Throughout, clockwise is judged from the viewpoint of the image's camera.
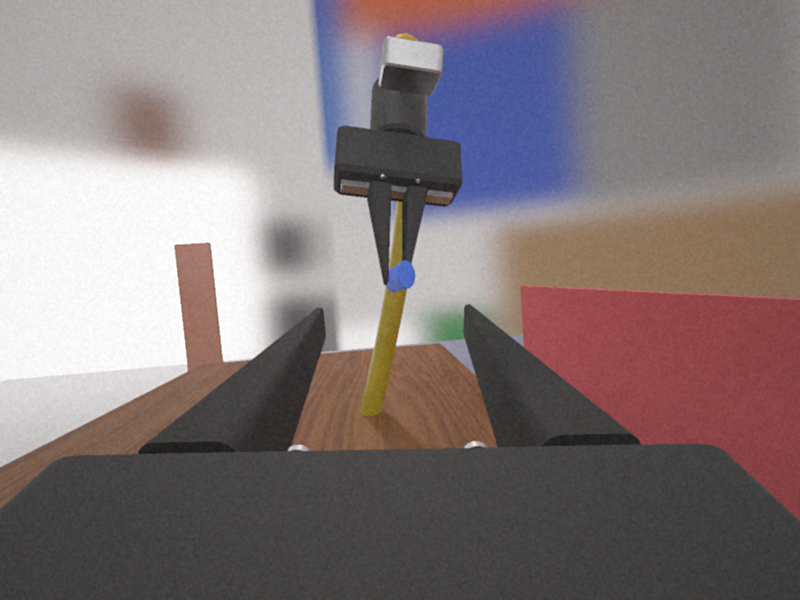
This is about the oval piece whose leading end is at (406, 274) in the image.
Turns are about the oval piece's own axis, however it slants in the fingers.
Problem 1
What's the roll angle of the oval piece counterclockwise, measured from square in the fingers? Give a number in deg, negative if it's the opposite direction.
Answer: 9
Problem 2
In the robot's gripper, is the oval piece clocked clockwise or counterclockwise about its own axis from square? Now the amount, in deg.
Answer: 9° counterclockwise
